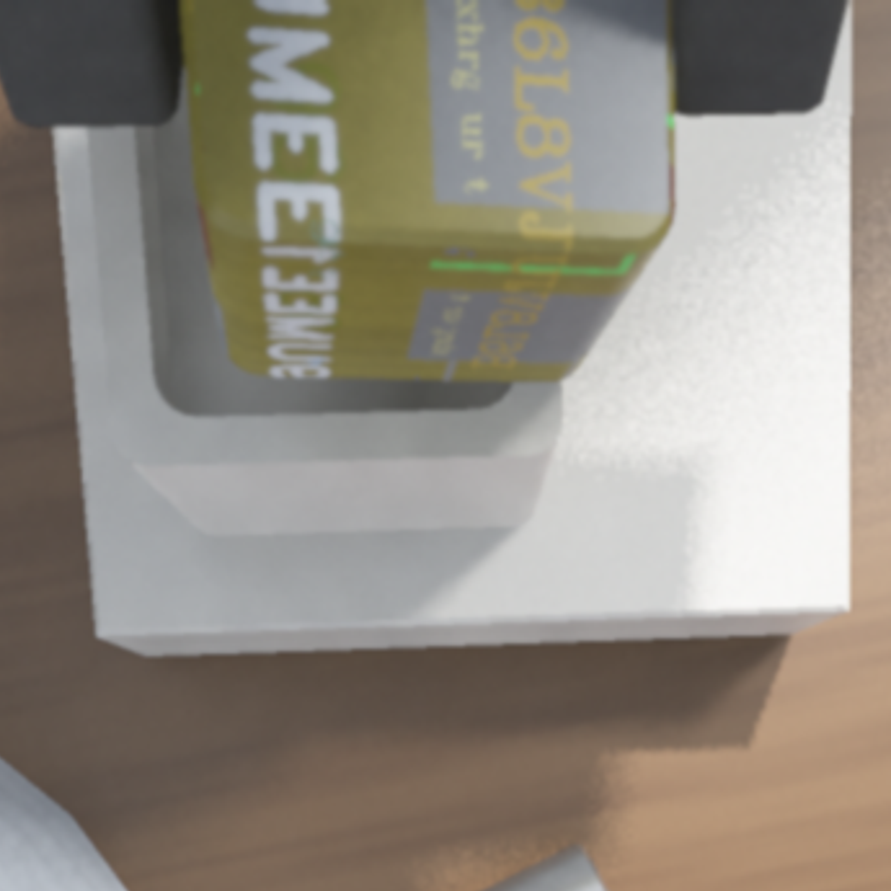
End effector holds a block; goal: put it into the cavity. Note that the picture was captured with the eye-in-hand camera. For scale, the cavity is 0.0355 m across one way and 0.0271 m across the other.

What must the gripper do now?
Swing the block's top 8° left, pivoting on its lower end. Shift the block 0.005 m left. Then push it straight in.
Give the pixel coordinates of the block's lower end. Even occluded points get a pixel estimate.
(396, 122)
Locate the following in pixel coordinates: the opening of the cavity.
(324, 156)
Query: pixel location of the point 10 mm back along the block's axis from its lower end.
(410, 27)
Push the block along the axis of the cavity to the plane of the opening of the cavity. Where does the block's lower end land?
(398, 147)
